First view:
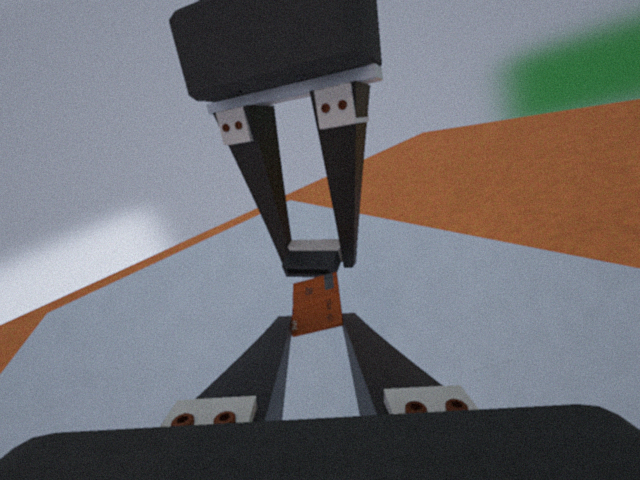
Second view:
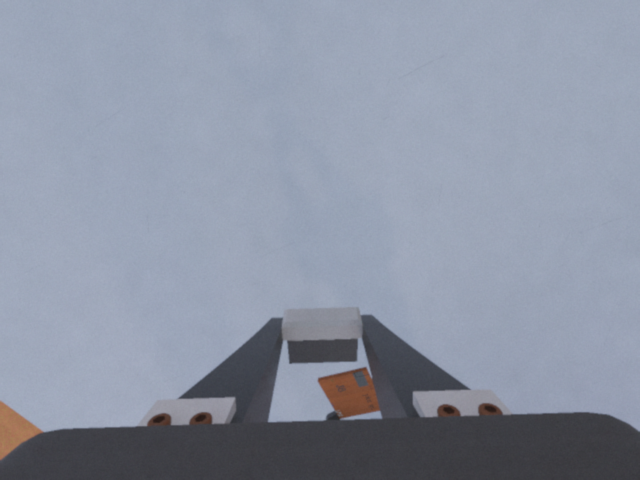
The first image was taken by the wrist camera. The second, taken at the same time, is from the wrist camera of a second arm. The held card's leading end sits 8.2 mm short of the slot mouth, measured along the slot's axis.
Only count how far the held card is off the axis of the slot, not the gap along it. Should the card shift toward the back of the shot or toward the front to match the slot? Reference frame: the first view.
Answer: Toward the back
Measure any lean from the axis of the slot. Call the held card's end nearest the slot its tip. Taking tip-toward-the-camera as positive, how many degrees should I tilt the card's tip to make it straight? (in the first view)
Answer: 8 degrees
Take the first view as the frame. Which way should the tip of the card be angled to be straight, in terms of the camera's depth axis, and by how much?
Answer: Toward the camera, 8°
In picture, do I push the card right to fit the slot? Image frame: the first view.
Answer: No
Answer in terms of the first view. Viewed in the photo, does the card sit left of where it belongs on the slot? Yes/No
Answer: No
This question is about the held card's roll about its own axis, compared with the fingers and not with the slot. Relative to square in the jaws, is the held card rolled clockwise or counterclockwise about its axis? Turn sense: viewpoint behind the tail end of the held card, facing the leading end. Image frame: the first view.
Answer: counterclockwise
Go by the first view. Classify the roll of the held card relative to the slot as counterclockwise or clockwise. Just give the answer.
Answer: counterclockwise
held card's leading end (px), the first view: (315, 278)
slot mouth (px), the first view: (307, 272)
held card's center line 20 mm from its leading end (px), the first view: (316, 309)
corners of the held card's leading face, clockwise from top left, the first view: (293, 283), (336, 271), (337, 274), (294, 285)
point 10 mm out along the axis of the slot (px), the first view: (301, 285)
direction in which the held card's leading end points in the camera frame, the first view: [-0.04, -0.63, 0.78]
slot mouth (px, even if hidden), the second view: (323, 355)
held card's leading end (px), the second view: (341, 373)
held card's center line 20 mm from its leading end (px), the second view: (354, 399)
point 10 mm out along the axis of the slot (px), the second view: (323, 371)
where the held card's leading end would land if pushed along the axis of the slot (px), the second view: (341, 360)
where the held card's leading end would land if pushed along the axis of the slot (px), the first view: (319, 268)
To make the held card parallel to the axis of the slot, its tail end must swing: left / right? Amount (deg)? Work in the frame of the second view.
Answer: 19° left
